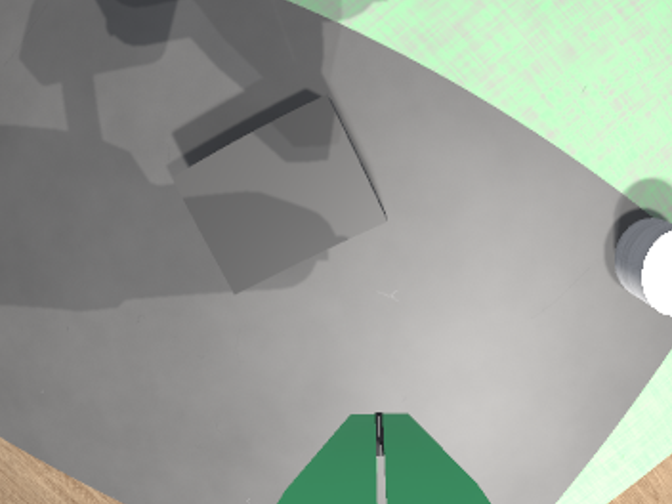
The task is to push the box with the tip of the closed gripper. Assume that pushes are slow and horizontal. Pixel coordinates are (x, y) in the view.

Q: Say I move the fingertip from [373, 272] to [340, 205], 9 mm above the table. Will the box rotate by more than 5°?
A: Yes.
